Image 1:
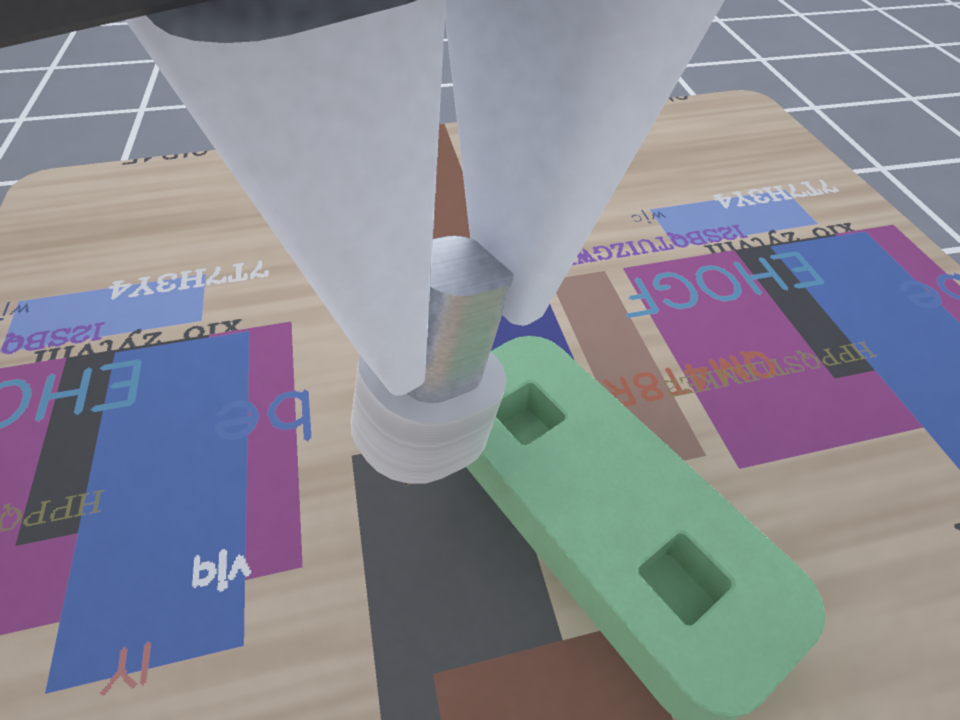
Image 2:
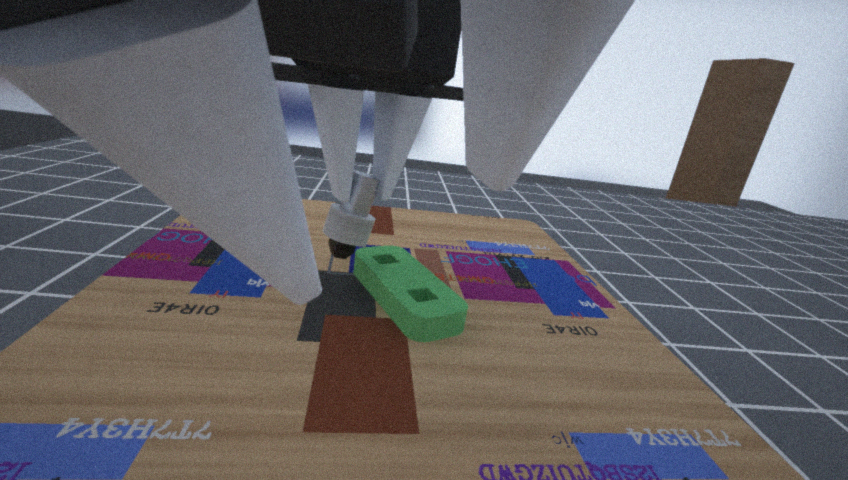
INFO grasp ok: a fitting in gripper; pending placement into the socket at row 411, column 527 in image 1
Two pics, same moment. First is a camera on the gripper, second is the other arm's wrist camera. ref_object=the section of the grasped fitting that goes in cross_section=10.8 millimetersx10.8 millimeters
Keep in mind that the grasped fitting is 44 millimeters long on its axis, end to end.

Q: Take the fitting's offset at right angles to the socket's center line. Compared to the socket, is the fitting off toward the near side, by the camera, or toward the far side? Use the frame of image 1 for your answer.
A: Toward the near side, 14.3 mm.
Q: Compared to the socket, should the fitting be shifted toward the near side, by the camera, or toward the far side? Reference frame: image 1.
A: Toward the far side, 14.3 mm.
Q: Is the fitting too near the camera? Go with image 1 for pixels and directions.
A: Yes
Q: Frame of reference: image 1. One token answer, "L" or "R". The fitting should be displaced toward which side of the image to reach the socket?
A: R
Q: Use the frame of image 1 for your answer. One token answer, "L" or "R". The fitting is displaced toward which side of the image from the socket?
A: L
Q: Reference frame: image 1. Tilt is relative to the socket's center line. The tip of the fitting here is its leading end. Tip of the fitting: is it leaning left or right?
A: Left.
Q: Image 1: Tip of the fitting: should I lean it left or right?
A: Right.
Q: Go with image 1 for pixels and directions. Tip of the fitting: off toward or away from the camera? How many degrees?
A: Toward, 10°
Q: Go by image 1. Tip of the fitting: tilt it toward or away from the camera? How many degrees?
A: Away, 10°
